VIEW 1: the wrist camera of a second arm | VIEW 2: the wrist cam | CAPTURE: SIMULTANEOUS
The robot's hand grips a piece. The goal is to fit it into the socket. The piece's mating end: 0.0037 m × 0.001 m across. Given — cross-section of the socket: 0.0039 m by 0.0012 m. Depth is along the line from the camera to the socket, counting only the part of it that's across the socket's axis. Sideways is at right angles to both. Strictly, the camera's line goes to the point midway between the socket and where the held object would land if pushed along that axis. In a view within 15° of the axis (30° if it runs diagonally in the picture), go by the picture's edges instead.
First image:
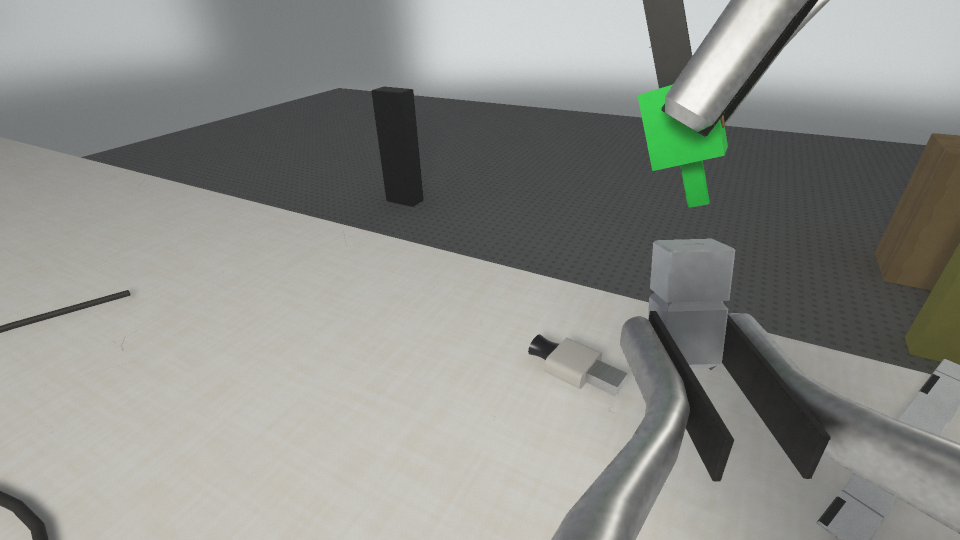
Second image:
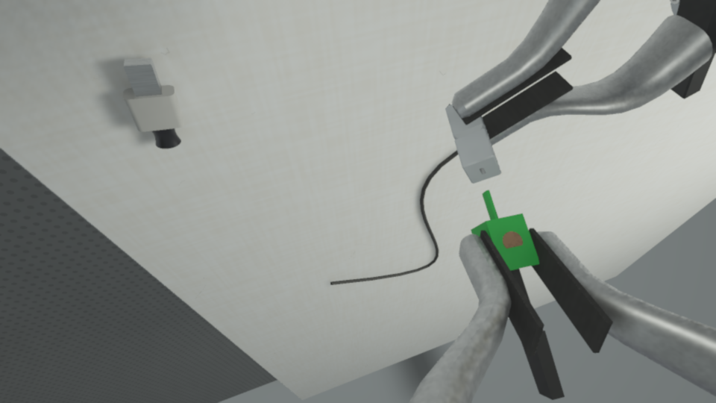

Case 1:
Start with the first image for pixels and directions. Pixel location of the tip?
[698, 205]
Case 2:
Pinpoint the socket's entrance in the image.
[692, 244]
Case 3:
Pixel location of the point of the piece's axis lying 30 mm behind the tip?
[668, 32]
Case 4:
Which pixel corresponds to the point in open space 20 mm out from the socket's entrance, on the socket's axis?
[703, 131]
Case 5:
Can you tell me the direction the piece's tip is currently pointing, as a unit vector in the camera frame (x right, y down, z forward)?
[0.28, 0.93, 0.25]
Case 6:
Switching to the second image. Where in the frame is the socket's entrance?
[482, 171]
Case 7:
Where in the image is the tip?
[485, 191]
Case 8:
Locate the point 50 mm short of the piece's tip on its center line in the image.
[549, 387]
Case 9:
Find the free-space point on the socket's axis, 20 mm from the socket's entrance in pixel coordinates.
[503, 235]
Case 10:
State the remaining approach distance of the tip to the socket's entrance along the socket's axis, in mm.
7 mm
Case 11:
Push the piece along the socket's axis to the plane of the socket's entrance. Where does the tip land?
[478, 170]
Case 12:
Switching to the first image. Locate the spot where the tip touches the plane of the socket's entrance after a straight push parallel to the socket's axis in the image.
[695, 242]
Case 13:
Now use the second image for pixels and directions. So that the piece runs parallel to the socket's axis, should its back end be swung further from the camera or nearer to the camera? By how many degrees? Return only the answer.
Nearer, 15 deg
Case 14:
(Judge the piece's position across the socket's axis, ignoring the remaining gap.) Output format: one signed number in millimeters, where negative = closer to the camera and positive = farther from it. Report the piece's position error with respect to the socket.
-1
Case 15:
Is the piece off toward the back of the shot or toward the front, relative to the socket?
Toward the front
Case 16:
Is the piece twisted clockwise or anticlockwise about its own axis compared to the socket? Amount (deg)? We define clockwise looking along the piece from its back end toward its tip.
Clockwise, 30 deg
